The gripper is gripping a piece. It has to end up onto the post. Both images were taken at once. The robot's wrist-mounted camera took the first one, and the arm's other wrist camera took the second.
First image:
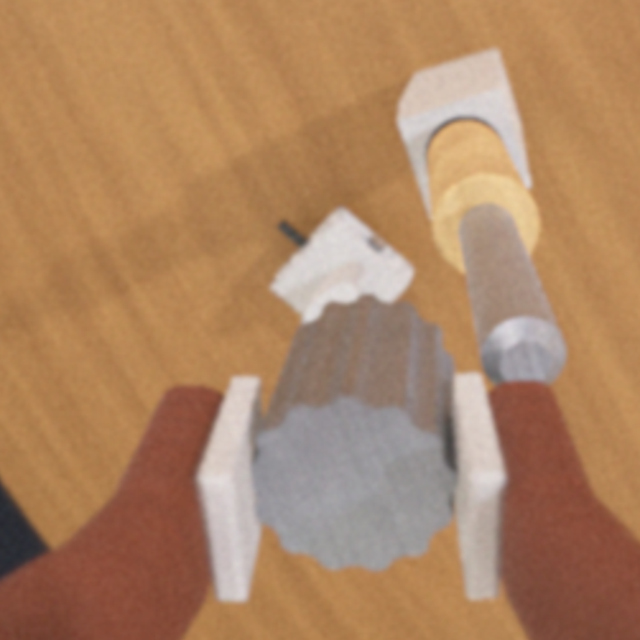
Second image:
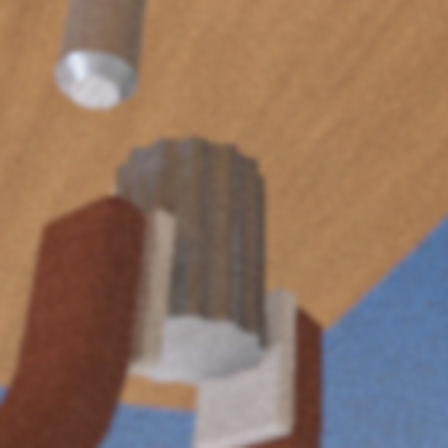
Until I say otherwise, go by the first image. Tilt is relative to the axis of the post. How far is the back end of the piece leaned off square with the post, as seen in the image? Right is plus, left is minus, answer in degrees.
-1.8°
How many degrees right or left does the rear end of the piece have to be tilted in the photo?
1.8° right.
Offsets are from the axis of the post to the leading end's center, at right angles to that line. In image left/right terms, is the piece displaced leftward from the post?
Yes
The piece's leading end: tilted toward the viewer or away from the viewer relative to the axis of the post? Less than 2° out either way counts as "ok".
ok
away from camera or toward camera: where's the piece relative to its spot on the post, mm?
toward camera, 2 mm
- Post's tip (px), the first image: (525, 363)
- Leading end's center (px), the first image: (370, 370)
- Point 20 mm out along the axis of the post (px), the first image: (555, 467)
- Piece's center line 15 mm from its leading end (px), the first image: (357, 449)
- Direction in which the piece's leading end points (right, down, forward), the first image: [0.03, -0.18, 0.98]
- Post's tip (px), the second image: (94, 92)
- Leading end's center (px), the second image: (190, 178)
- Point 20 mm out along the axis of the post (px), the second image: (70, 255)
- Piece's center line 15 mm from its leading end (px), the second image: (185, 297)
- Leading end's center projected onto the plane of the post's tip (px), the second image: (191, 163)
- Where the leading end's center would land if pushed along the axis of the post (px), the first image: (371, 361)
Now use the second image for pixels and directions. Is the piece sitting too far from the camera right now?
Yes
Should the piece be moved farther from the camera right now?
No
